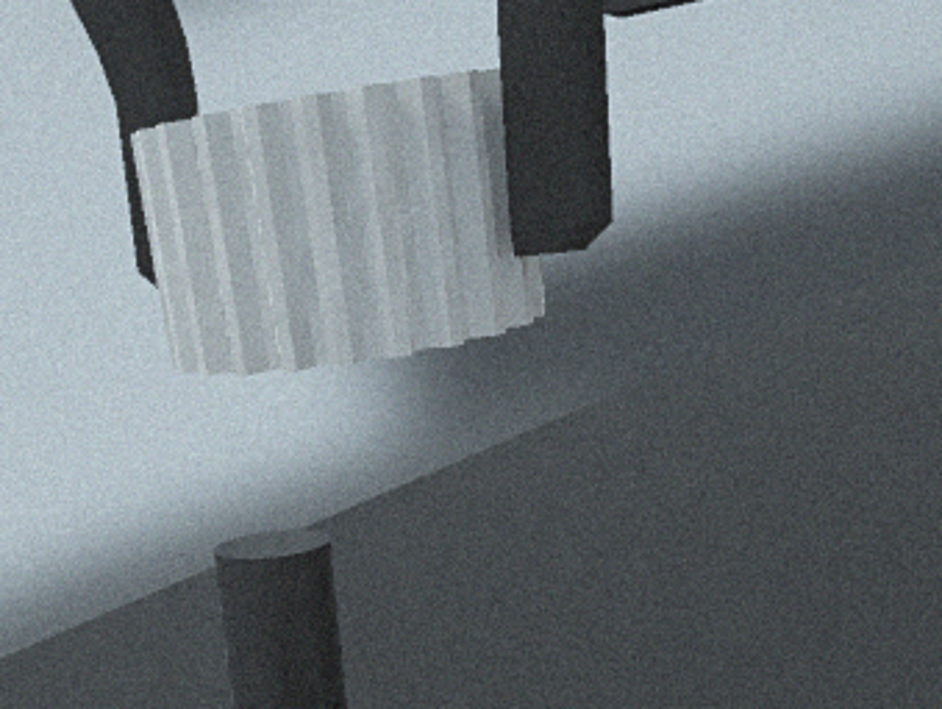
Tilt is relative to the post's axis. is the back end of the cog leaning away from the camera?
no
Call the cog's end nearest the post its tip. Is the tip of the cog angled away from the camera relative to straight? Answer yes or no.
yes
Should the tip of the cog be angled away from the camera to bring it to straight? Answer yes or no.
no
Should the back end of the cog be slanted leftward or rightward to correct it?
It should be slanted rightward.
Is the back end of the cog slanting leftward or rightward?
It slants leftward.
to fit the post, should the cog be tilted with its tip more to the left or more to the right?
left
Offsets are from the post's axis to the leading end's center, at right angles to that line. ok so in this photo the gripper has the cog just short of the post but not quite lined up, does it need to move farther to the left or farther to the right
farther to the left
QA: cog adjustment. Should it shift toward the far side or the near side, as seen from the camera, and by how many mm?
Far side, 7.3 mm
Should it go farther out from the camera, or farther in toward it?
Farther out from the camera, 7.3 mm.
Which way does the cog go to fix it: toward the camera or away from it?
Away from the camera, 7.3 mm.
